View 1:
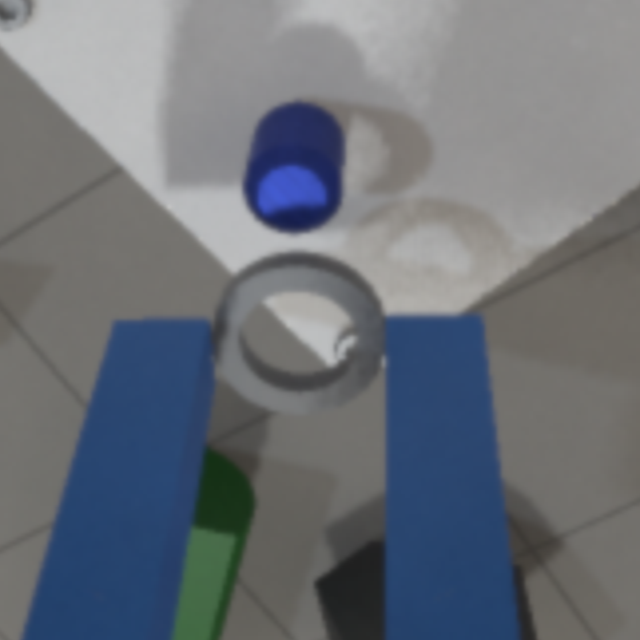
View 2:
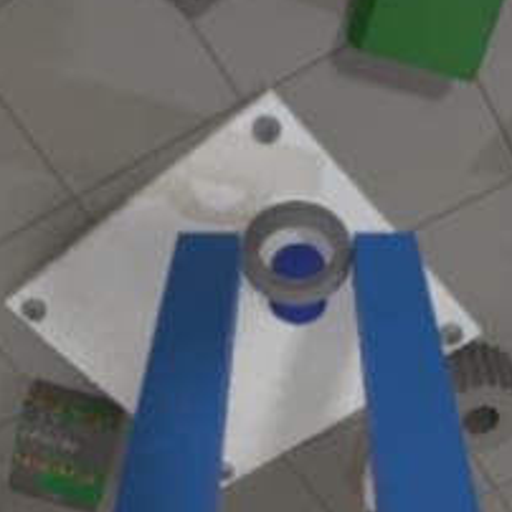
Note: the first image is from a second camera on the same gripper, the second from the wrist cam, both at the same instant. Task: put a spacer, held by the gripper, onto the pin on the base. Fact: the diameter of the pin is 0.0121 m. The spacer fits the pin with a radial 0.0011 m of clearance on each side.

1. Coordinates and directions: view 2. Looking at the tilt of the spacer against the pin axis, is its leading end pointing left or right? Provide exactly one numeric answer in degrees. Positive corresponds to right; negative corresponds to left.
0

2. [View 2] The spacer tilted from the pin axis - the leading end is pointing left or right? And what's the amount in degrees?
0°

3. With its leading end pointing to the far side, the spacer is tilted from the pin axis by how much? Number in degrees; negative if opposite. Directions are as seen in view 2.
0

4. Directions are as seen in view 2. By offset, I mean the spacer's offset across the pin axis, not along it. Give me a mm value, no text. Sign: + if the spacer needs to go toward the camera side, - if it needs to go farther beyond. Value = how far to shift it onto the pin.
-16.0

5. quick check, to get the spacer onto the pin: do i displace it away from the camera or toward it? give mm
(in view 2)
away from the camera, 16.0 mm

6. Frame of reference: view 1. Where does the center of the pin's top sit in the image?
(291, 197)

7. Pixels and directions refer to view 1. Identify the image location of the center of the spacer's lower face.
(300, 325)

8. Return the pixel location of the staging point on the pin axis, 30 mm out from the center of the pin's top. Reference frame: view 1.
(274, 328)

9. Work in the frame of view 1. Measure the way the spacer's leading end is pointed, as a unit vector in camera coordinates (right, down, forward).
[0.01, -0.54, 0.84]

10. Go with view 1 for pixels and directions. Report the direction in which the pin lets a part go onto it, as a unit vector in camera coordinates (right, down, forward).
[0.01, -0.54, 0.84]

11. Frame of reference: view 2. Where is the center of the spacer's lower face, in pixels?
(296, 248)

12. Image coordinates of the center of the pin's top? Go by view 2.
(298, 307)

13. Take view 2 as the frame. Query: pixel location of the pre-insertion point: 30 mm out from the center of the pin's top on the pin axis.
(298, 404)

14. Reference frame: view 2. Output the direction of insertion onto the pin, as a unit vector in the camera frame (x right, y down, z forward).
[0.00, -0.47, 0.88]

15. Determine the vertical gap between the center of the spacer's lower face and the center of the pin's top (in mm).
3.1 mm

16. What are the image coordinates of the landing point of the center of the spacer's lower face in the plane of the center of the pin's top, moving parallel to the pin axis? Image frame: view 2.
(296, 239)

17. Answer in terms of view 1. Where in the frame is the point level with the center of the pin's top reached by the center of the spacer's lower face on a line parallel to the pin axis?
(301, 312)
